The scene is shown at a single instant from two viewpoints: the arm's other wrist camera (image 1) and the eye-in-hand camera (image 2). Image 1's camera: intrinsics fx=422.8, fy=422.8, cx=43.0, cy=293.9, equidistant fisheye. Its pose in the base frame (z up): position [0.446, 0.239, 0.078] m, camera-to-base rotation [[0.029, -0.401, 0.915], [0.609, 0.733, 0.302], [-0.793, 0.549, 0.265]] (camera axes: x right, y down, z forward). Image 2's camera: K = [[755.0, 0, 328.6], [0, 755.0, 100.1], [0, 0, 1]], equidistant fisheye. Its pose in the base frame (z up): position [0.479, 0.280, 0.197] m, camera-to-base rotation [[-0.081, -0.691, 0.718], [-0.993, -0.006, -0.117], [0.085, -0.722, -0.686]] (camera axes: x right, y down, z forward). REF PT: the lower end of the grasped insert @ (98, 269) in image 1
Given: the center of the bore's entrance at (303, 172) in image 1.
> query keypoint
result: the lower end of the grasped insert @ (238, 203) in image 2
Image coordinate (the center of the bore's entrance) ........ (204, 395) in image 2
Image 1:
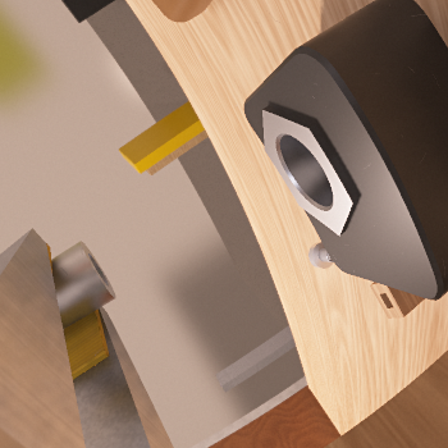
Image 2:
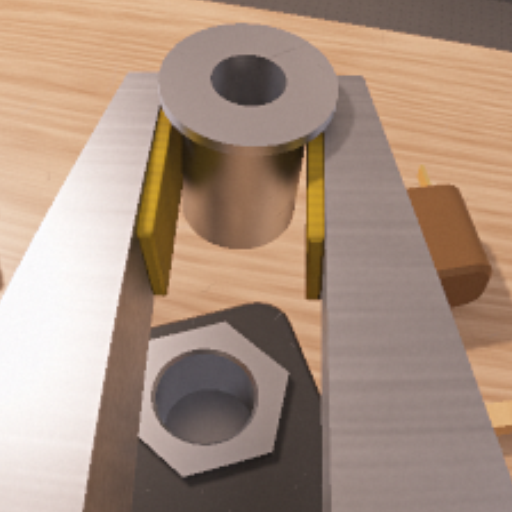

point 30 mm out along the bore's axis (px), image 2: (197, 338)
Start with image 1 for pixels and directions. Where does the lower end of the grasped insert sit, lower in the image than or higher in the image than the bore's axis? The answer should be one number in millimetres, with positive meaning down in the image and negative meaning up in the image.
-11
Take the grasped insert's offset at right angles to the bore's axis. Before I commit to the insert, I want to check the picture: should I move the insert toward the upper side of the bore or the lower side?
Move it toward the lower side in the picture.
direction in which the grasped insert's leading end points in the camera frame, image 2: [-0.14, 0.72, 0.68]
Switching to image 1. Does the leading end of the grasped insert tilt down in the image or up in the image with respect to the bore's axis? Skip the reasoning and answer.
down
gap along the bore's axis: 67 mm
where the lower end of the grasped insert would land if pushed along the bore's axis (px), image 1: (279, 143)
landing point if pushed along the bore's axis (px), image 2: (241, 370)
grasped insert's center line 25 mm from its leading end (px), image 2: (246, 100)
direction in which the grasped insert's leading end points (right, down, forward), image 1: [0.82, -0.51, -0.24]
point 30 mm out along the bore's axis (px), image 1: (225, 228)
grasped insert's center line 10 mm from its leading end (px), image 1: (70, 286)
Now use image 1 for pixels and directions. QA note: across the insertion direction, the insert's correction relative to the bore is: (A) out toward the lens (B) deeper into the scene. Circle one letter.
A
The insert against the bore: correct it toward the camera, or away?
toward the camera
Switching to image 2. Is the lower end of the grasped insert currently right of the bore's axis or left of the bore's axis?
right
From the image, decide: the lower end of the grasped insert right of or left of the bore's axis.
right
